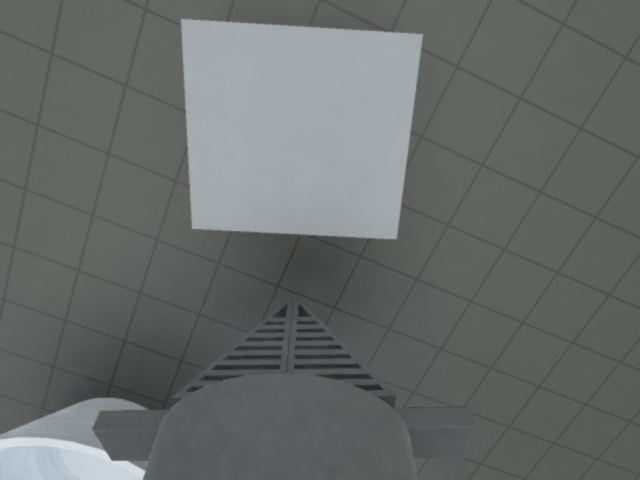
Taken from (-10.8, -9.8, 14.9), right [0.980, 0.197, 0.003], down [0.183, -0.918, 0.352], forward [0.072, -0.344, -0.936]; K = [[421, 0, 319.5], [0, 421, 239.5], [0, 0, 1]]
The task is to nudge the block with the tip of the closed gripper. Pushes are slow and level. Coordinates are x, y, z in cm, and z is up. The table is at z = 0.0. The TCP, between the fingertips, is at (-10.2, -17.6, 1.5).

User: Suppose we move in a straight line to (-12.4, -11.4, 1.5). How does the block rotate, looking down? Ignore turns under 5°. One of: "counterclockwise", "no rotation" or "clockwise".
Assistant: clockwise
